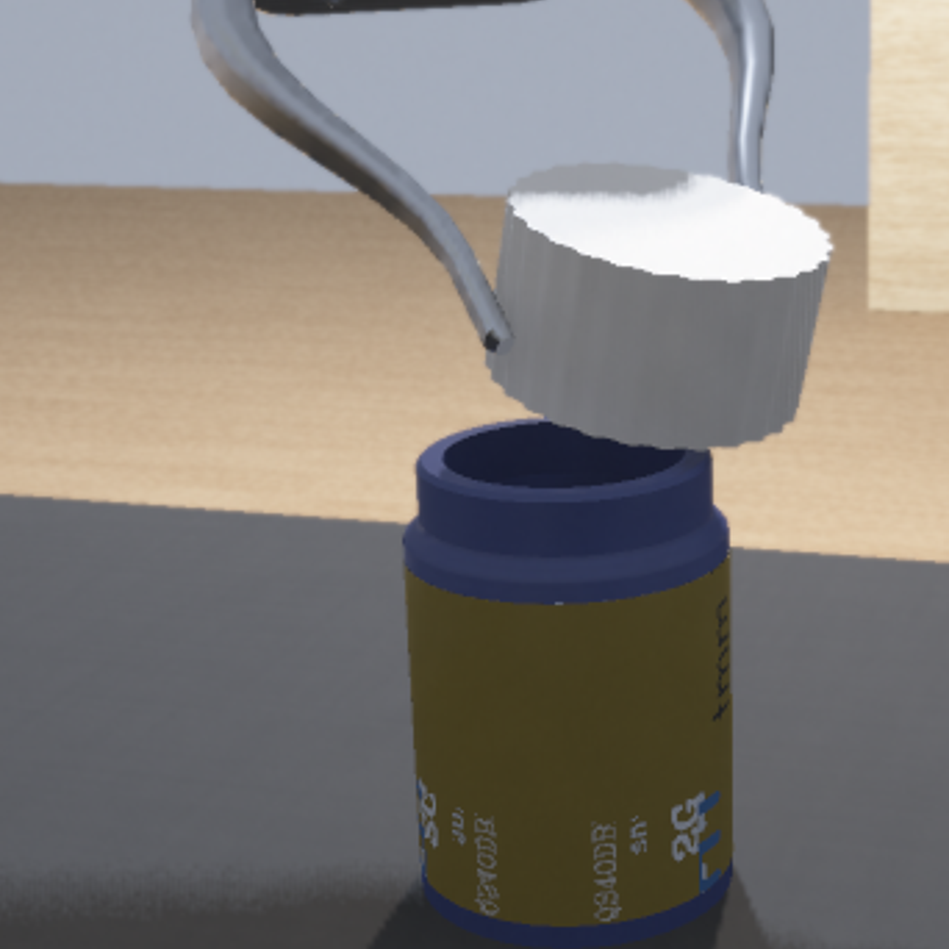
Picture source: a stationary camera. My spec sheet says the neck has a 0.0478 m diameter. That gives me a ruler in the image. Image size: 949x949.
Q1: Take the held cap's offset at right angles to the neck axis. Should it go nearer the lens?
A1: Yes
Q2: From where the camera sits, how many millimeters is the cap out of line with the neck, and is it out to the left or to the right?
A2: 13.1 mm, to the right
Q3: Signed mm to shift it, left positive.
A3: 13.1 mm
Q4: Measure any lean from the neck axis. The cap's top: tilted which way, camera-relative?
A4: Toward the camera.
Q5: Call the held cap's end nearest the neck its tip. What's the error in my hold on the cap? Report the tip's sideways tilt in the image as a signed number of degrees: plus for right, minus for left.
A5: -10°
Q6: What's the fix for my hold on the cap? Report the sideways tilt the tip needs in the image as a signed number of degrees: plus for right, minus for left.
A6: 10°
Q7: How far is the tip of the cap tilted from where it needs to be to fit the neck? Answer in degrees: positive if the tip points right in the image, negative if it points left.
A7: -10°
